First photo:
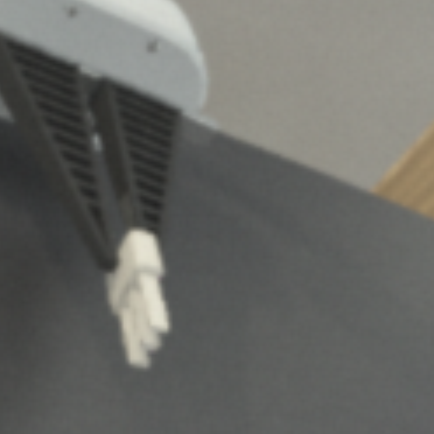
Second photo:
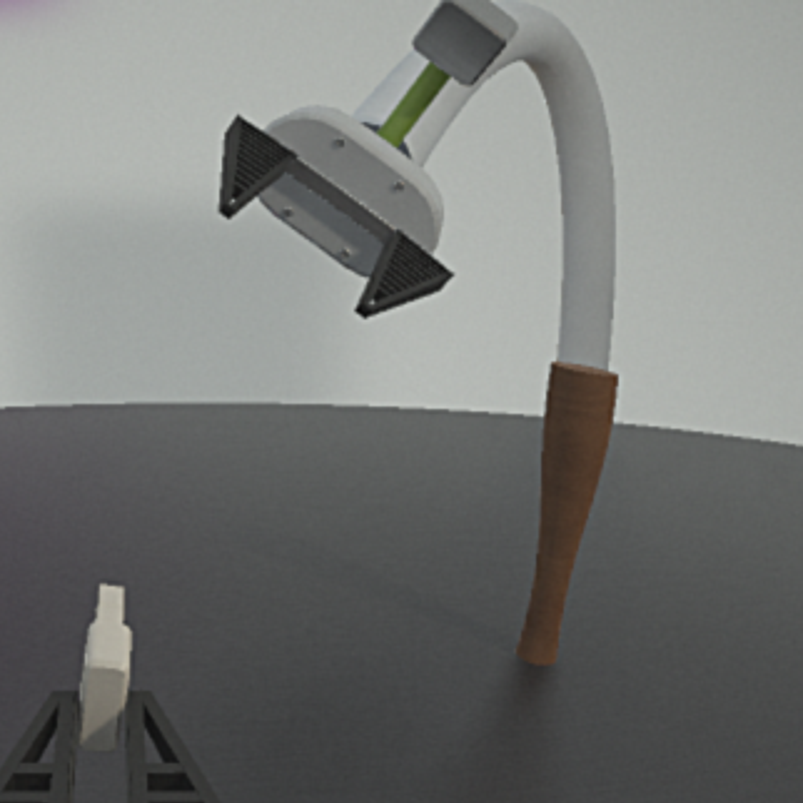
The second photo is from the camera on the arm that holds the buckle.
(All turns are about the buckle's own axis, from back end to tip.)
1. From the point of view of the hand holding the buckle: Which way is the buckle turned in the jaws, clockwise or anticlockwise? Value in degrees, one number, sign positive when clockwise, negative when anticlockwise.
7.9
